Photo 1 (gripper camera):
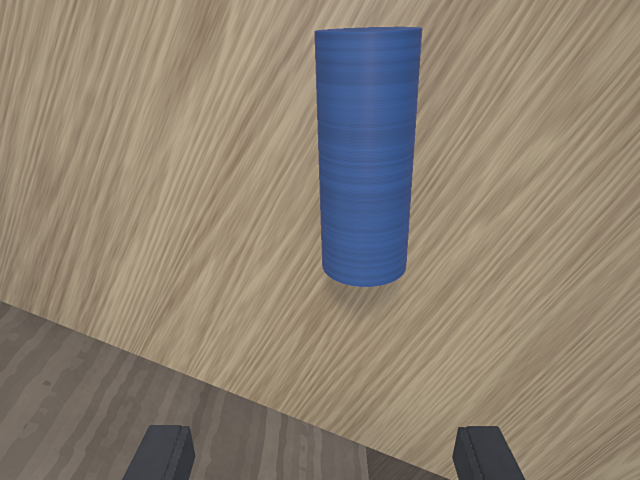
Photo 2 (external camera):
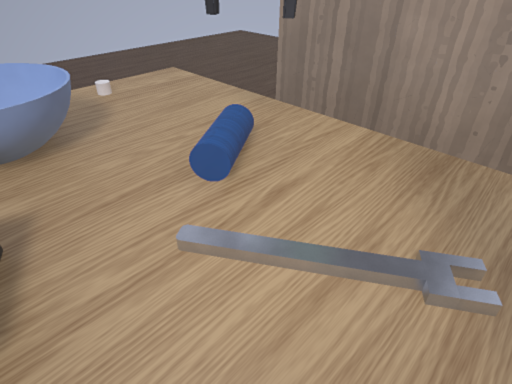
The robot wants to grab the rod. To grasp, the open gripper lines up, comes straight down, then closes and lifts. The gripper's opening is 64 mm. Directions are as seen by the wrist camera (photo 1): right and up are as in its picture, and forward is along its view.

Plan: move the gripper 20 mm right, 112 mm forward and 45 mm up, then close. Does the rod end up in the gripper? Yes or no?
Yes

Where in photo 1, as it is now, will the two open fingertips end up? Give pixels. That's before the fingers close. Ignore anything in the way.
(296, 249) and (425, 249)

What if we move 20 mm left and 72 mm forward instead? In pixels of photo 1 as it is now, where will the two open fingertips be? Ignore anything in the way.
(195, 361) and (352, 361)

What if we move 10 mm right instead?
(232, 440) and (493, 441)
